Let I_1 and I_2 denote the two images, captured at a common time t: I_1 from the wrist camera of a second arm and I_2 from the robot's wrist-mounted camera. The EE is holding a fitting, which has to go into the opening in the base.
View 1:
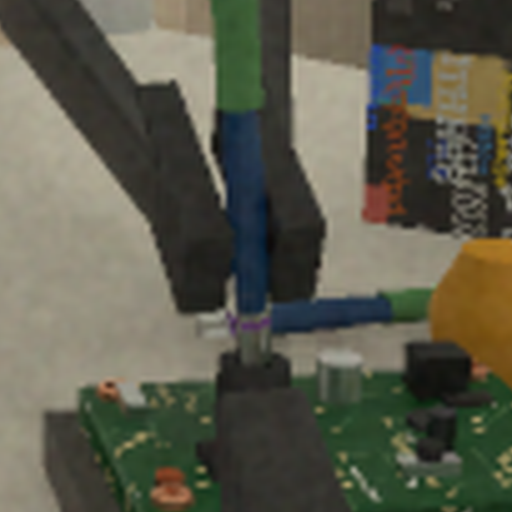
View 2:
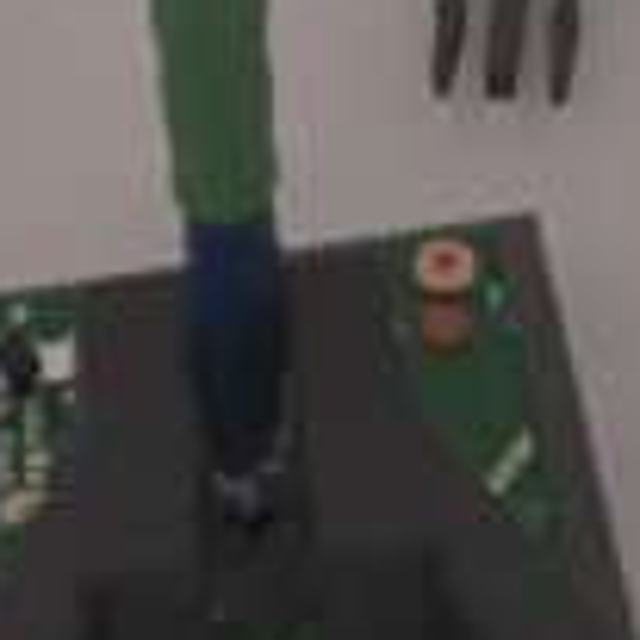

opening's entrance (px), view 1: [254, 361]
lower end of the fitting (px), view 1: [255, 362]
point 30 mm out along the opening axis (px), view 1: [260, 188]
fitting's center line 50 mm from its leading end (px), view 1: [237, 69]
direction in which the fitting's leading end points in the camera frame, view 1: [0.08, 0.98, 0.20]
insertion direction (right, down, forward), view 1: [-0.01, 0.98, 0.19]
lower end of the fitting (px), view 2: [253, 491]
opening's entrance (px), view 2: [253, 506]
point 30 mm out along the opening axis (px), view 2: [199, 308]
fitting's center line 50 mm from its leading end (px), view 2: [219, 122]
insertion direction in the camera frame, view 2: [0.15, 0.72, 0.68]
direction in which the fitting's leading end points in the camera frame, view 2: [0.06, 0.72, 0.69]
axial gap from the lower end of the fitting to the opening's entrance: 0.3 mm
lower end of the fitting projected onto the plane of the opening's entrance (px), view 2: [254, 493]
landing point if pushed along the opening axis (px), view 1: [255, 364]
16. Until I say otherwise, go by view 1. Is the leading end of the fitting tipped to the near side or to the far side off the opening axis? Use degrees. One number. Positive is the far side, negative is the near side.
1.1
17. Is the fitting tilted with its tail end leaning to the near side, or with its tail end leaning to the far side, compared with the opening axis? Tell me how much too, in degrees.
near side, 1.1°
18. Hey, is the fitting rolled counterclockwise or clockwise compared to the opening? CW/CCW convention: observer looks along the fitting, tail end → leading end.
clockwise
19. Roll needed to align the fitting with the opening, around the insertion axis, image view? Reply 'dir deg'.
ccw 25.4
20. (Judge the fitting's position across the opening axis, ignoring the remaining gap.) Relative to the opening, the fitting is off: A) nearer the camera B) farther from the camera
A
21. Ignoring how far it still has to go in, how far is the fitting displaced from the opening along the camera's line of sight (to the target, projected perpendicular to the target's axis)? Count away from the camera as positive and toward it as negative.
-1.2 mm
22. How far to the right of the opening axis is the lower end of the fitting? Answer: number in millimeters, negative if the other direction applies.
0.2
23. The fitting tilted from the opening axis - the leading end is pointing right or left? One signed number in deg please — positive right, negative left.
5.1
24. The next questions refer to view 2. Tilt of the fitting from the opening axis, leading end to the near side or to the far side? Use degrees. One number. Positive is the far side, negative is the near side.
1.3
